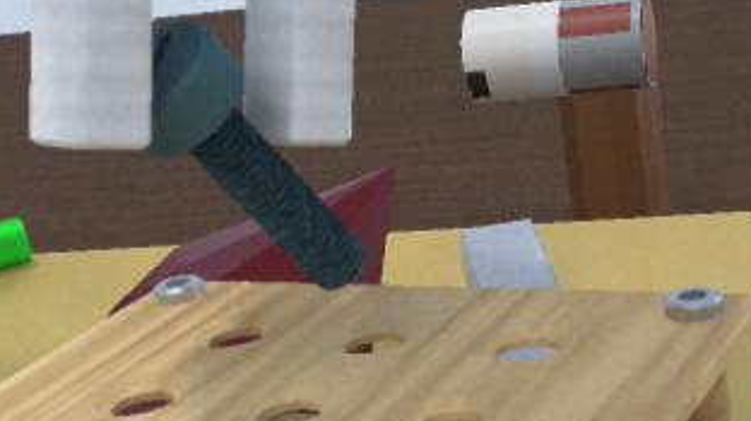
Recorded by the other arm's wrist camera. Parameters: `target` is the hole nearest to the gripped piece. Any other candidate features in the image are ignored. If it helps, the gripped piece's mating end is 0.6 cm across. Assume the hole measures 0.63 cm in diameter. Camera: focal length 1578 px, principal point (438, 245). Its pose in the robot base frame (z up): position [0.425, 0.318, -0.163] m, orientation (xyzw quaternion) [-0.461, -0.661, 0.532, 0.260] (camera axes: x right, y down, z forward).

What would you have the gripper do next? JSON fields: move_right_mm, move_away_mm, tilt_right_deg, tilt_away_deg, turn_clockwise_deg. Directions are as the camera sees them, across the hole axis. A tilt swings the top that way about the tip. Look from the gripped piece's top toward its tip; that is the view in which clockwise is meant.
{"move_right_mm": 1.9, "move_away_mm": 4.4, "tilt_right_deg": 26, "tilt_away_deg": 24, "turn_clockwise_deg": 0}

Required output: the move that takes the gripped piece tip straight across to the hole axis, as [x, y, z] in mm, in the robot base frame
[-4.7, -0.8, 0.0]

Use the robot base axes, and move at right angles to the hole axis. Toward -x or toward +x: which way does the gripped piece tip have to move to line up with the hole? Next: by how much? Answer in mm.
4.7 mm -x

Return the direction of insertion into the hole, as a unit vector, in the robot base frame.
[0.00, 0.00, -1.00]

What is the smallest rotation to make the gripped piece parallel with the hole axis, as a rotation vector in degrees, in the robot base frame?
[-11, -33, 0]

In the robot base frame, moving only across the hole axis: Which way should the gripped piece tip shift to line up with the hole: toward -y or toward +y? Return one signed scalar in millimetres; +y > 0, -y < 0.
-0.8
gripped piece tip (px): (341, 266)
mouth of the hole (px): (373, 336)
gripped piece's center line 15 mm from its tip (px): (249, 169)
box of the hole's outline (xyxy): [342, 324, 404, 348]
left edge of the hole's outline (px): (342, 341)
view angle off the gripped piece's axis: 53 degrees
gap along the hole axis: 9.1 mm
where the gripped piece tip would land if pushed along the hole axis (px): (357, 355)
